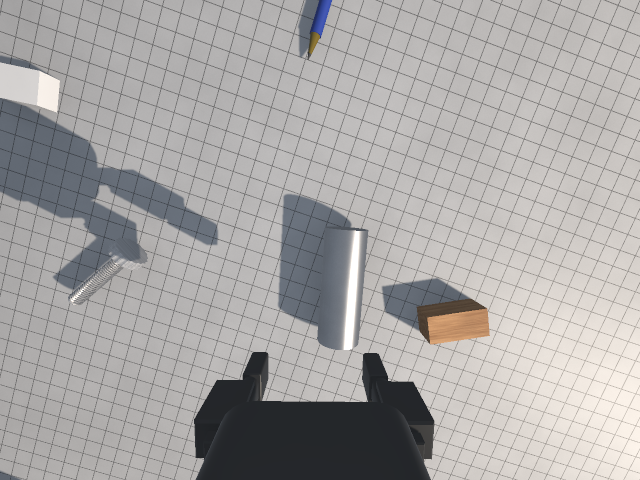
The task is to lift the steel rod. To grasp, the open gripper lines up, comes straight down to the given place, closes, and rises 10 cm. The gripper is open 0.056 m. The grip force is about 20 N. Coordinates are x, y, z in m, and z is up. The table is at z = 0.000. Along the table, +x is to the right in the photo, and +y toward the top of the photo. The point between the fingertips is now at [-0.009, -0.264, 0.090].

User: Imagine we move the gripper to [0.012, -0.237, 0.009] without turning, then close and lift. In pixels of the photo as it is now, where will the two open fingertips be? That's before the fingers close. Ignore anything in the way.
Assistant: [307, 284] and [372, 285]

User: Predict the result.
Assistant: It's held firmly, and lifts cleanly.
